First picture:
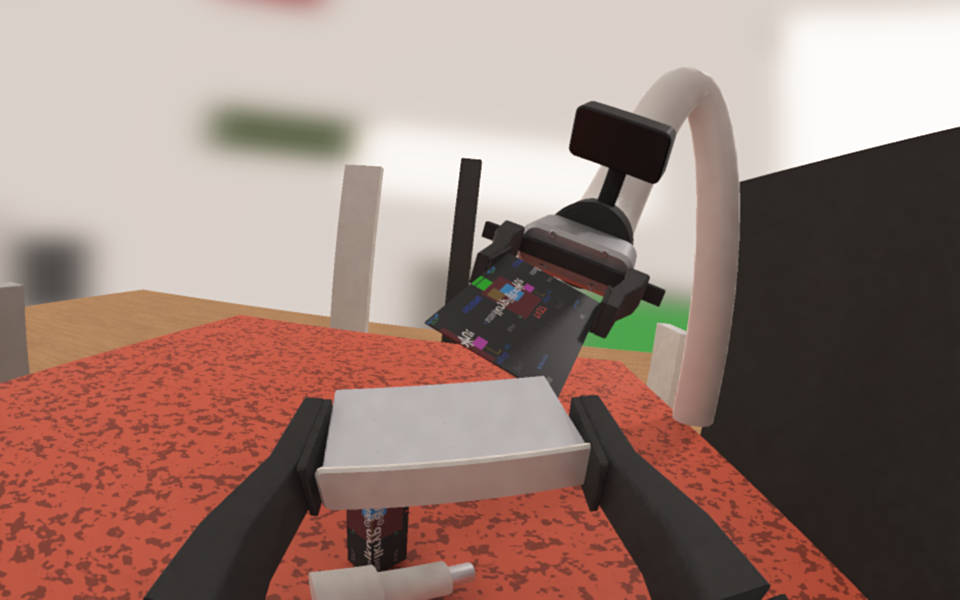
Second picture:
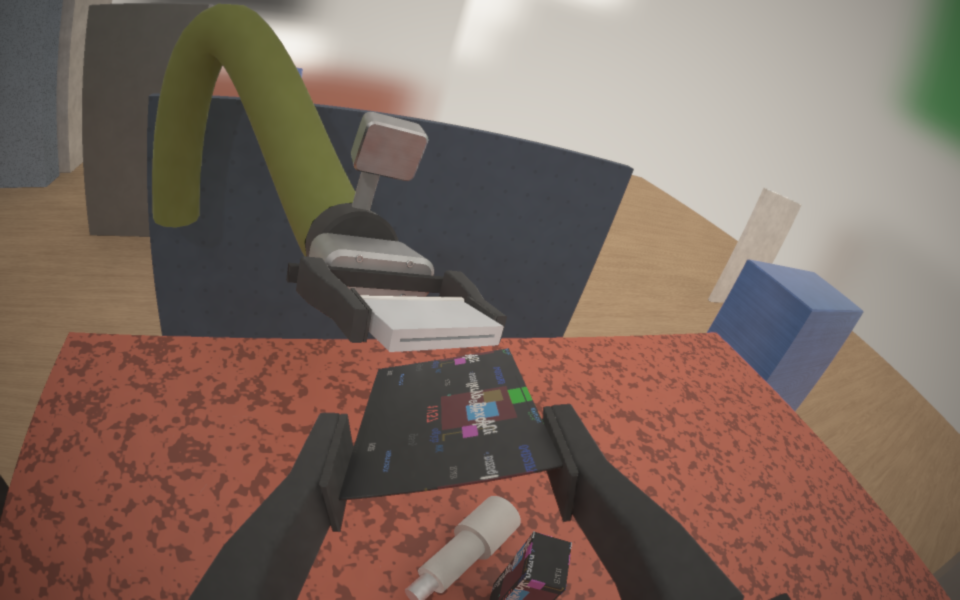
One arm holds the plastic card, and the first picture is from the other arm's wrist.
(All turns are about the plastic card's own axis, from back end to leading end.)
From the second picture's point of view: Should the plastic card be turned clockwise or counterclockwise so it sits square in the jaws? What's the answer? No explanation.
Clockwise
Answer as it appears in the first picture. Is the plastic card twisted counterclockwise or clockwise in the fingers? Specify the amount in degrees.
Clockwise, 8 degrees
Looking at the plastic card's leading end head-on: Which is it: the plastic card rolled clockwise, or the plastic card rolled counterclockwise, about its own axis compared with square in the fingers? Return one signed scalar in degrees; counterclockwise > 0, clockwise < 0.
-8
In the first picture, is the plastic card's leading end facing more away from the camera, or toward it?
Toward
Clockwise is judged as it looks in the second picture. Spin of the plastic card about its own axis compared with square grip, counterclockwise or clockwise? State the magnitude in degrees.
Counterclockwise, 8 degrees
